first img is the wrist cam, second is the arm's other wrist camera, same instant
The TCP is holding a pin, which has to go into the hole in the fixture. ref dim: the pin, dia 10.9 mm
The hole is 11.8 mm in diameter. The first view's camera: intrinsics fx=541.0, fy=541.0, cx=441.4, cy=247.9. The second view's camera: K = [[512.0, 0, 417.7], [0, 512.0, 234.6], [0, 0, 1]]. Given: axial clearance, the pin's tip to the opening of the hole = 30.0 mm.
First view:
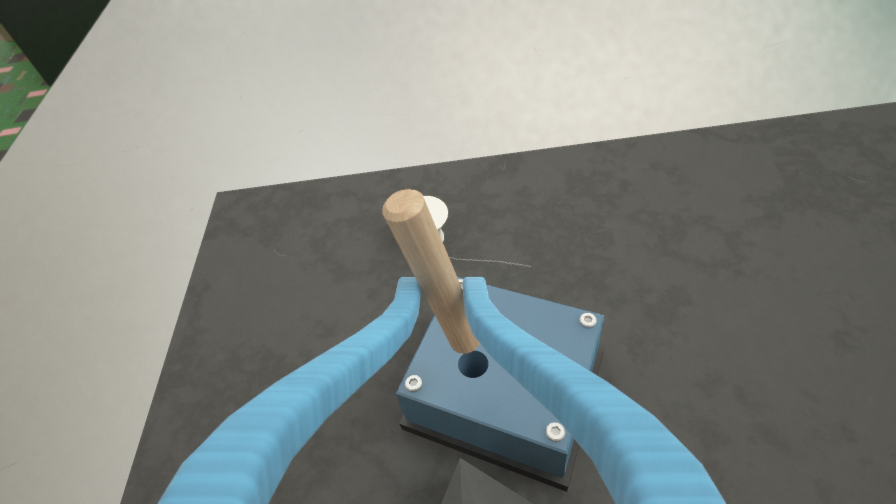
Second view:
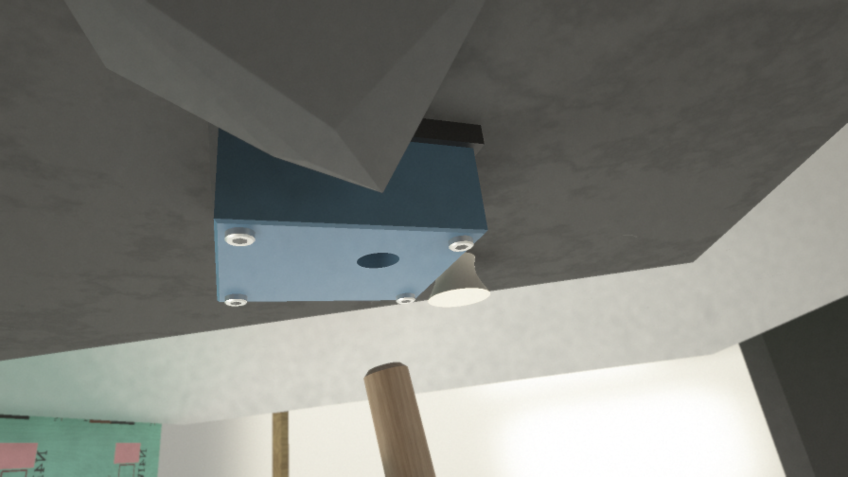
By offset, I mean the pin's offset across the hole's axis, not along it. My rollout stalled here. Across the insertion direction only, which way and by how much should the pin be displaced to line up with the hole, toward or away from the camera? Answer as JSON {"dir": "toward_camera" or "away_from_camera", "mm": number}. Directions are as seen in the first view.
{"dir": "away_from_camera", "mm": 7.7}
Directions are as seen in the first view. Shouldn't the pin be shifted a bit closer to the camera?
No
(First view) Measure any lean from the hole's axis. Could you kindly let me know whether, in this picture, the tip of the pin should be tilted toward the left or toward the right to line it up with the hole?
The tip should be tilted toward the left.
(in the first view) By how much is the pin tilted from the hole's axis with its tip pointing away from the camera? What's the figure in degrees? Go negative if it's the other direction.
-1
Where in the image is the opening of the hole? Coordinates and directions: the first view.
(473, 364)
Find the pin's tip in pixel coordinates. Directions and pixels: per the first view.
(466, 341)
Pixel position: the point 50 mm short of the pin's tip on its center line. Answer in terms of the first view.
(422, 245)
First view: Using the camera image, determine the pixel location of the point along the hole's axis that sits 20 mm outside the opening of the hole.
(468, 336)
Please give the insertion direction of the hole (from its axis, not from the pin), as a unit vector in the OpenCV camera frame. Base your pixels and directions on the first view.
[0.12, 0.65, 0.75]
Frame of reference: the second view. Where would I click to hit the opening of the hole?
(378, 260)
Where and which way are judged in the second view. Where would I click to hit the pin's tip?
(384, 366)
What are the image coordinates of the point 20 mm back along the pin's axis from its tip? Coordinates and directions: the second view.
(405, 455)
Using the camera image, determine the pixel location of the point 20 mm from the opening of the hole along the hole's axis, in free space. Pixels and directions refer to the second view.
(384, 332)
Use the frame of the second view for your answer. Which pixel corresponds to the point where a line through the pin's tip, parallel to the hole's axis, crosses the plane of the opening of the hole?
(374, 250)
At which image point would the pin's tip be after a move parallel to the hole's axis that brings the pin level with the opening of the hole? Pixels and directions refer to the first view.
(473, 382)
